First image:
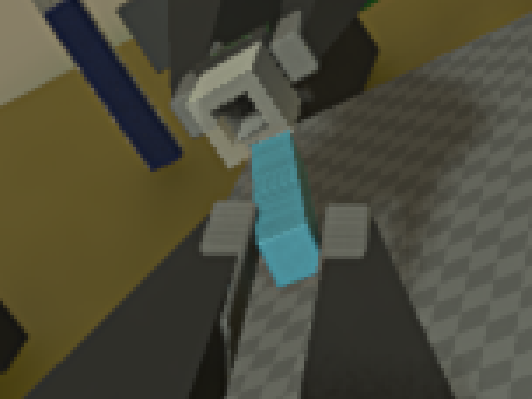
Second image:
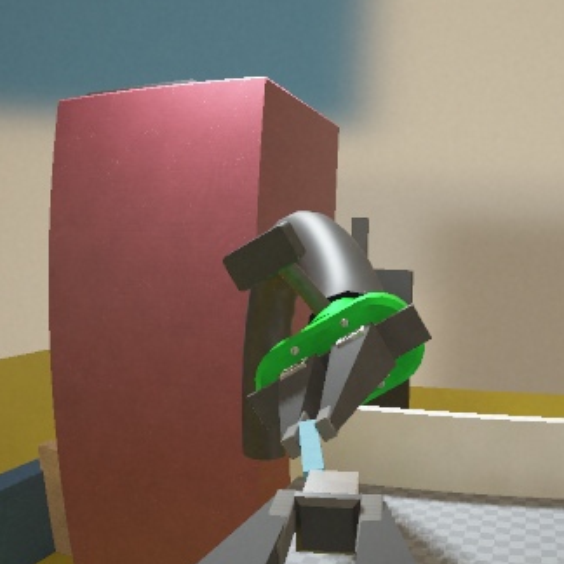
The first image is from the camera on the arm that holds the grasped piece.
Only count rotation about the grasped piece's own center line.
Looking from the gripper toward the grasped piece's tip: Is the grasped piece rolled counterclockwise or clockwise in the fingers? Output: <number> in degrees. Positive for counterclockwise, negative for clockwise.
22

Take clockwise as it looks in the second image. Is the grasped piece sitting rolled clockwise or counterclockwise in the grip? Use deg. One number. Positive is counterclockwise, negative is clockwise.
-22

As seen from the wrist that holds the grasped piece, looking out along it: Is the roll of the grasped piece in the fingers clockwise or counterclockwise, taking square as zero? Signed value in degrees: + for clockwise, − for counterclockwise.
-22

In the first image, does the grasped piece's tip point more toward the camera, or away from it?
Away
